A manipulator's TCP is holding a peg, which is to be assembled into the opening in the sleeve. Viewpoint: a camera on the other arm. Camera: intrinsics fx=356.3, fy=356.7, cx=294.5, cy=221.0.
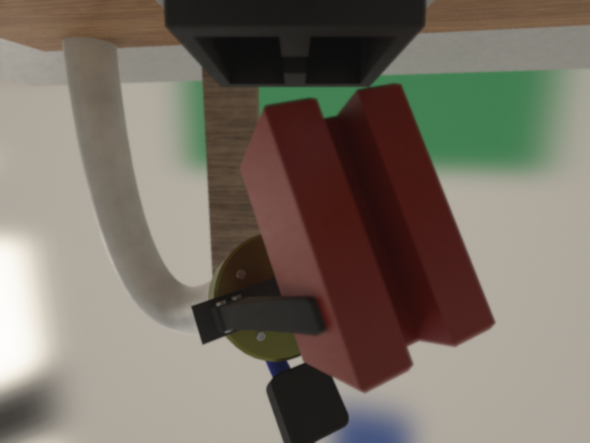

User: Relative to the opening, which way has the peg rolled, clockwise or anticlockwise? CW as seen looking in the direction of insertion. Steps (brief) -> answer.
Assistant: Across its leading end, its midline runs from (251, 138) to (362, 116)
Matched to the opening, that would run from (251, 147) to (368, 106)
So it's rolled about 20° clockwise
Final answer: Clockwise

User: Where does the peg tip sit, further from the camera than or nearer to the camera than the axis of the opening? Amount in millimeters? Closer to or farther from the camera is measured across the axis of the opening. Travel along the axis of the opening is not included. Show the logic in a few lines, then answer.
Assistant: Leading end at (310, 126), opening at (295, 65)
Gap along the axis ≈ 16.1 mm
Pushed straight in, it lands at (310, 71)
Its miss has a component of 5.6 px further from the camera
Scale that way ≈ 0.96 px/mm
Offset = 5.6 / 0.96 = 5.8 mm
Final answer: 5.8 mm further

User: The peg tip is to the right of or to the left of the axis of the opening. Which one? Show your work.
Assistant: Leading end at (310, 126), opening at (295, 65)
Gap along the axis ≈ 16.1 mm
Pushed straight in, it lands at (310, 71)
Its miss has a component of 15.5 px to the right
Scale that way ≈ 3.47 px/mm
Offset = 15.5 / 3.47 = 4.5 mm
Final answer: Right

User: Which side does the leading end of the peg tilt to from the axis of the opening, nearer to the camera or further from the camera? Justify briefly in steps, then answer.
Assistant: If it were straight, the peg would be seen about 84° from end-on
It's seen about 70° from end-on
Its tail end leans 84 - 70 = 14° nearer to the camera, so its leading end points further from the camera
Final answer: Further

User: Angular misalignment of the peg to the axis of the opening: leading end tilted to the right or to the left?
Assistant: Left

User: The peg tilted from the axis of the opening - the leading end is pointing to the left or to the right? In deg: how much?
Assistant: 19° left

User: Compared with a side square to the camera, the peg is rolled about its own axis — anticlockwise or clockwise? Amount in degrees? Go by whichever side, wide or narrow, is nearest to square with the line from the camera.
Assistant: 27° clockwise

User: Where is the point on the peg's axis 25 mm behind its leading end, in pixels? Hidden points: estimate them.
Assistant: (337, 204)

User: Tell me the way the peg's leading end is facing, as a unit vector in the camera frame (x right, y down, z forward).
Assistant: [-0.32, -0.94, 0.11]

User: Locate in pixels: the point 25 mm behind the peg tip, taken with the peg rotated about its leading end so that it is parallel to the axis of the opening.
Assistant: (309, 209)
